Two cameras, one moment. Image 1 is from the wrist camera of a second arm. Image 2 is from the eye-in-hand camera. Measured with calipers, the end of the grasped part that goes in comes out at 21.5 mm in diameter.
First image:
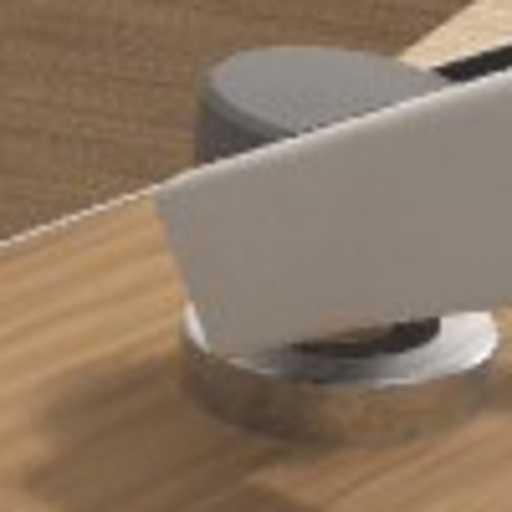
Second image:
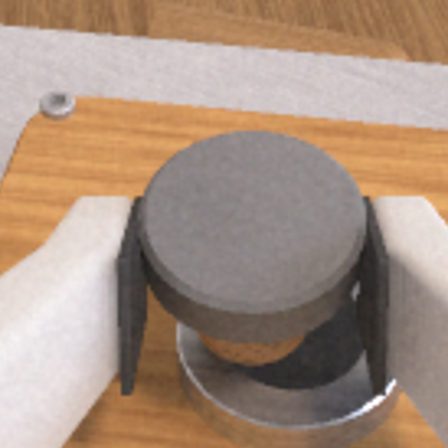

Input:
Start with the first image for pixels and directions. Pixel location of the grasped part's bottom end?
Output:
(312, 307)
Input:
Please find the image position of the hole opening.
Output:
(340, 317)
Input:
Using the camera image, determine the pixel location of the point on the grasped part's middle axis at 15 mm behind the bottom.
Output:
(335, 177)
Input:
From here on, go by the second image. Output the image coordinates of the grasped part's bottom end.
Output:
(251, 313)
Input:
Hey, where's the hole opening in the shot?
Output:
(292, 328)
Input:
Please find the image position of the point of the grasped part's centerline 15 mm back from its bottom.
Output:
(252, 252)
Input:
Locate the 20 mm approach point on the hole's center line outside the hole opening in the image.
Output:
(296, 235)
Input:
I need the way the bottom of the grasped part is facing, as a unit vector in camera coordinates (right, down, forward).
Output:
[0.00, 0.67, 0.75]
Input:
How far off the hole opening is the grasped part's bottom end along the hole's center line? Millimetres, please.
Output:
3.1 mm
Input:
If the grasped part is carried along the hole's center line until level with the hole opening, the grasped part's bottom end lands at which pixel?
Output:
(251, 326)
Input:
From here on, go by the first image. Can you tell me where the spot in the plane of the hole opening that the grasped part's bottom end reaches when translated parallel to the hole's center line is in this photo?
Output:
(310, 334)
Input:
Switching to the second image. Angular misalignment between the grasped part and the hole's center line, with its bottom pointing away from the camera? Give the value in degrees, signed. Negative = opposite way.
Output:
+6
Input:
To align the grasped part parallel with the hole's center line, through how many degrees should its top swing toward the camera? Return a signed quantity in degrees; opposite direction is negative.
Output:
-6
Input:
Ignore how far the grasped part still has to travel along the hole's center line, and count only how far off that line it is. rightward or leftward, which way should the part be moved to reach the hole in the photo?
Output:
rightward
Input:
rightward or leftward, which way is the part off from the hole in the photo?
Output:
leftward
